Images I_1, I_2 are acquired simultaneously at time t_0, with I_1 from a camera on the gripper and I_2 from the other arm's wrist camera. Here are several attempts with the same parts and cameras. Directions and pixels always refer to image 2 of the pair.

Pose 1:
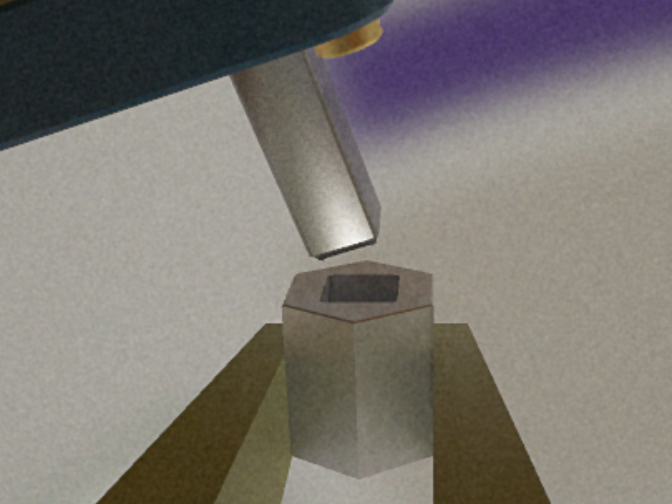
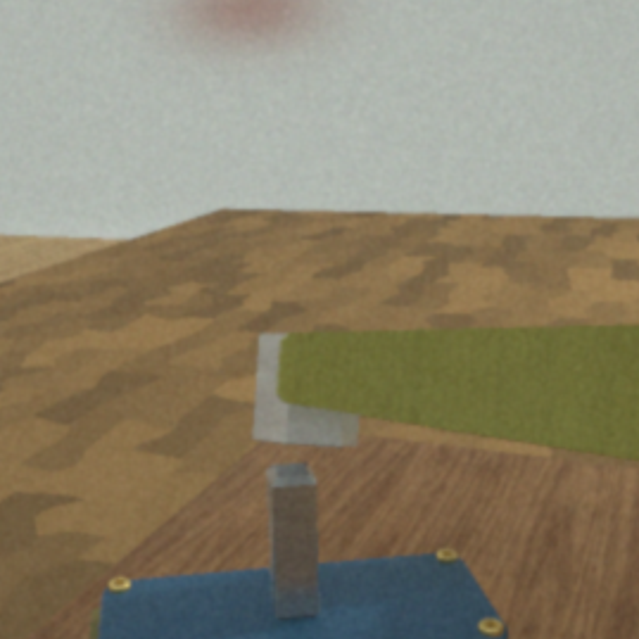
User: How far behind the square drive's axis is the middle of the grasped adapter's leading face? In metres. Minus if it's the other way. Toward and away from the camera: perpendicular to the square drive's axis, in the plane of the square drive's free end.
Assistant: 0.001
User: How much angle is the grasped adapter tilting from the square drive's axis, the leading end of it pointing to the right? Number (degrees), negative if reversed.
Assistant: -5
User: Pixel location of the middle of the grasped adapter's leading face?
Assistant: [305, 443]
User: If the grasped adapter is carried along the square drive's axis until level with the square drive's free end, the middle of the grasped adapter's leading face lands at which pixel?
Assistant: [305, 468]

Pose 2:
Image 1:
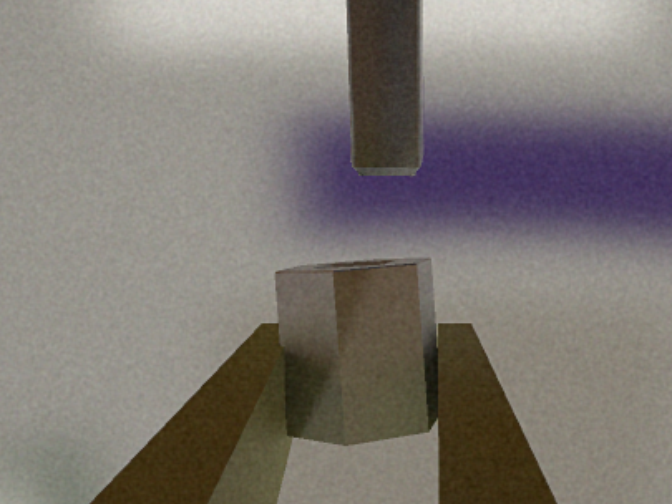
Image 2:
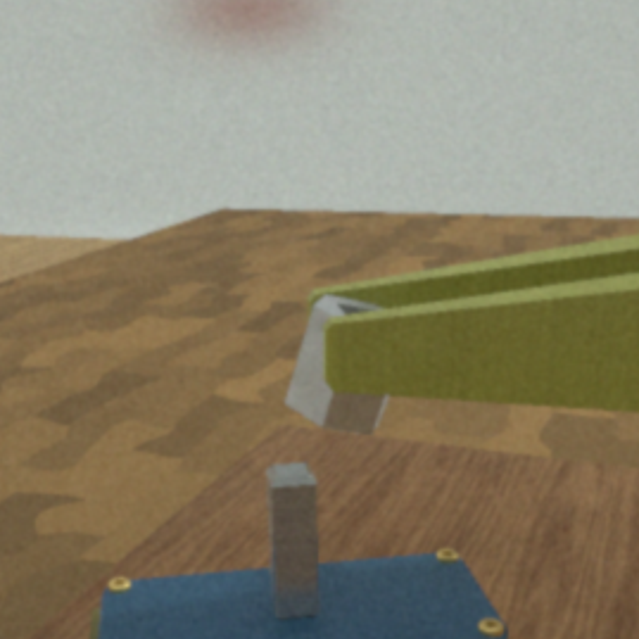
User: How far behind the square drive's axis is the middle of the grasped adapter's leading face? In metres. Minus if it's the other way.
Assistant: 0.007
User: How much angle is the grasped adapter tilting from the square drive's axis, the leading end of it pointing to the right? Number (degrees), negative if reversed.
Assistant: -17
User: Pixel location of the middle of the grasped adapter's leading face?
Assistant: [333, 411]
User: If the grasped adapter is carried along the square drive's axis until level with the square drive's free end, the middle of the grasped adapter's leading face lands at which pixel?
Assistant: [334, 459]

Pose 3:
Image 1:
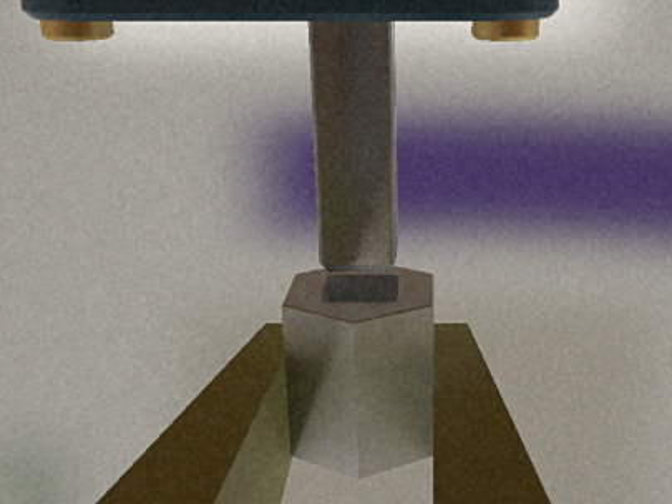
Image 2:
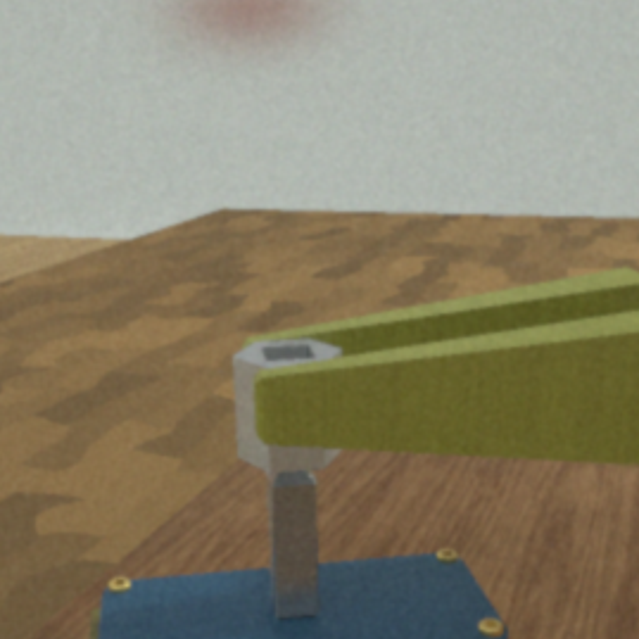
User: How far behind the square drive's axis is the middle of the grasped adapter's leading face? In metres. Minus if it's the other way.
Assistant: 0.000
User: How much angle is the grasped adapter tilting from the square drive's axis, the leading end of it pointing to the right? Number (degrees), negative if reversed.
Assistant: 0
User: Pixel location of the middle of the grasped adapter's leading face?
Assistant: [290, 454]
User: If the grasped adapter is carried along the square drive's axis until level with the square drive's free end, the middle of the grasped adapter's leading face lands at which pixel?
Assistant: [291, 469]

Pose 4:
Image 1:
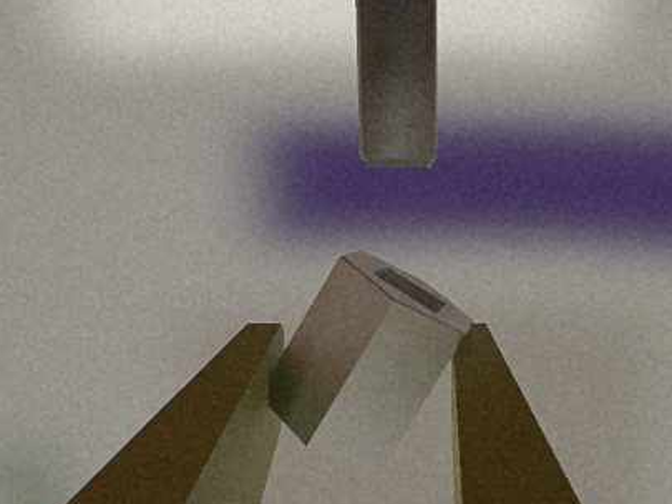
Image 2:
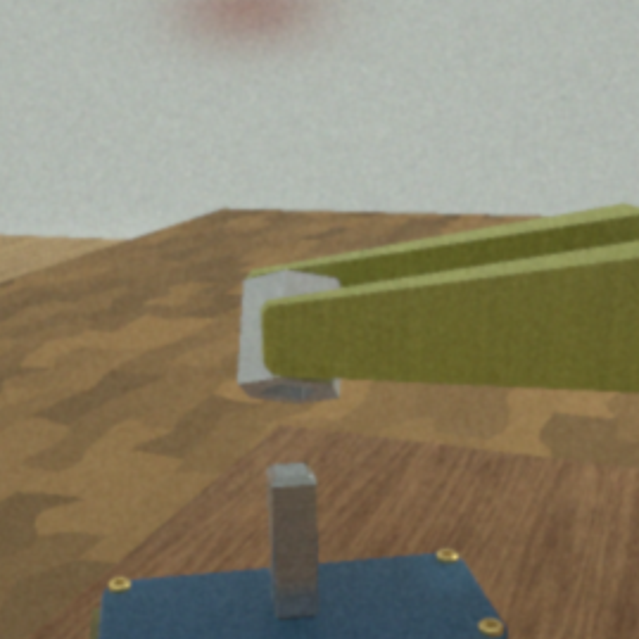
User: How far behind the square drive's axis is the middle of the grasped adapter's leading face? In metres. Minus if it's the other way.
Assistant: -0.002
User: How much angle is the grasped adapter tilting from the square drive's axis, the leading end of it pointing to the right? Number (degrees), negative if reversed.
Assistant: -4
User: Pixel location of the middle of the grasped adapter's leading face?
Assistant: [289, 392]
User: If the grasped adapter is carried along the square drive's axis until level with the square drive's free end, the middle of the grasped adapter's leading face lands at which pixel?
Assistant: [291, 471]

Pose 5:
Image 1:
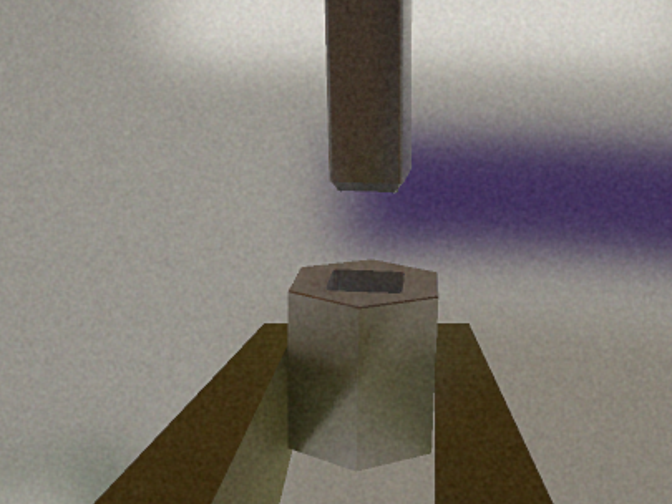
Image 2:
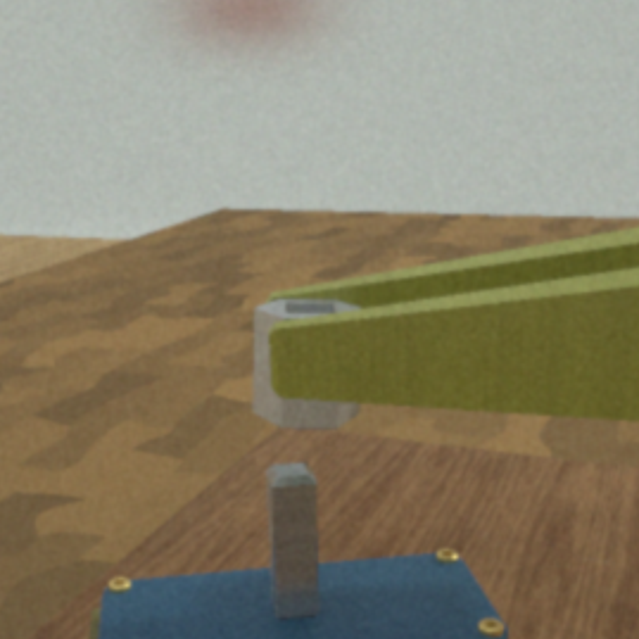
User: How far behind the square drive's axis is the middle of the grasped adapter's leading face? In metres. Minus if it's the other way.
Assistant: 0.001
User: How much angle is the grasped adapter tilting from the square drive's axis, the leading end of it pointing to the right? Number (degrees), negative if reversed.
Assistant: -3
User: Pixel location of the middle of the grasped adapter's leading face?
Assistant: [306, 413]
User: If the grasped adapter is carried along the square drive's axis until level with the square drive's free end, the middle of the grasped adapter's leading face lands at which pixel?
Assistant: [307, 468]

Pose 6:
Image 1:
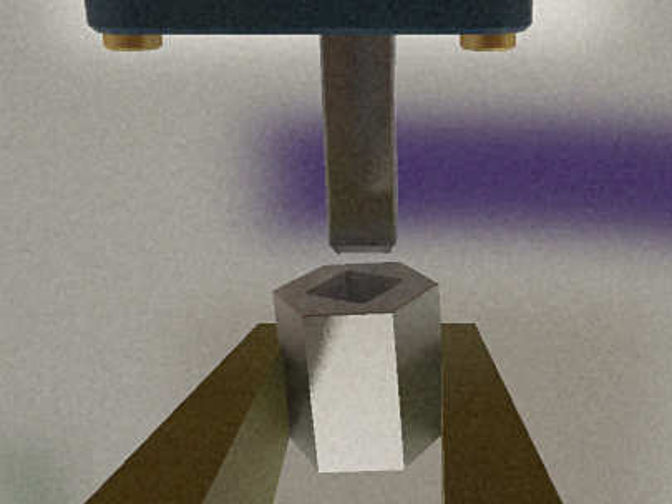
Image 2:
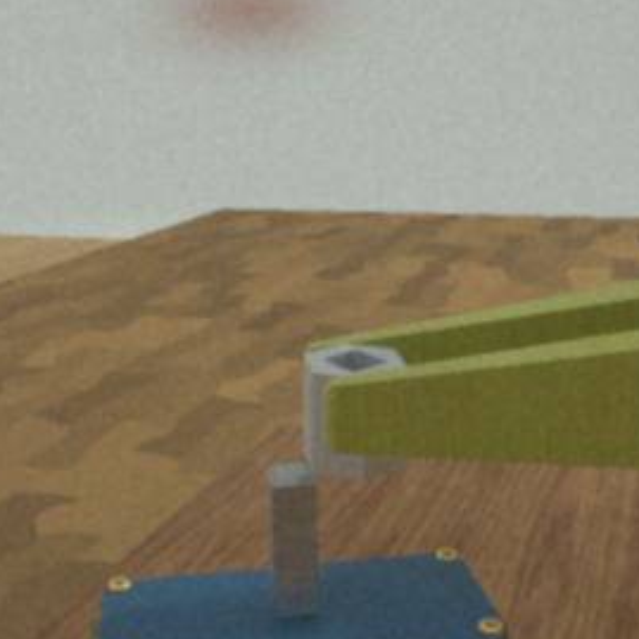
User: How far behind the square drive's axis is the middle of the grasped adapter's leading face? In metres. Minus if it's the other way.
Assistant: 0.003
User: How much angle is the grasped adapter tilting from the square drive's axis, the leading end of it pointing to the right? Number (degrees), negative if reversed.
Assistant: -2
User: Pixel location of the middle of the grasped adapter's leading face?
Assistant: [351, 459]
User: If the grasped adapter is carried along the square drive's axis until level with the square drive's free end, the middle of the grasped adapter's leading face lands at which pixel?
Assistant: [351, 464]
